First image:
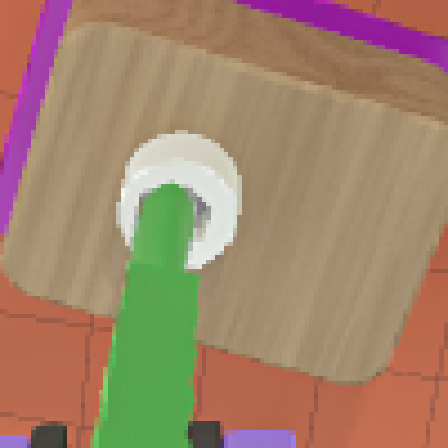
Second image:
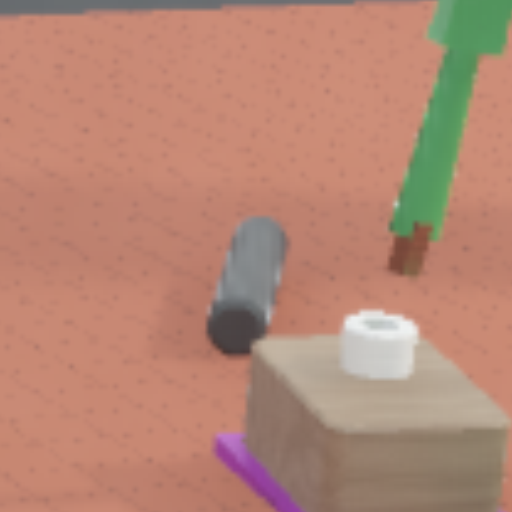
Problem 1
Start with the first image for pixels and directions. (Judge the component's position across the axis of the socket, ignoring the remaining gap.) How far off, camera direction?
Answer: 4.5 mm too close to the camera.
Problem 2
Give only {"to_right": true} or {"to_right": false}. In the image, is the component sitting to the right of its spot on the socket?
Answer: {"to_right": false}
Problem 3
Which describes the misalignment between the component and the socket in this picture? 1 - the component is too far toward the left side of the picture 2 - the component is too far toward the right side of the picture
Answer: 1
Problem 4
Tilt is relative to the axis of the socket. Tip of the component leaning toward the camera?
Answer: No
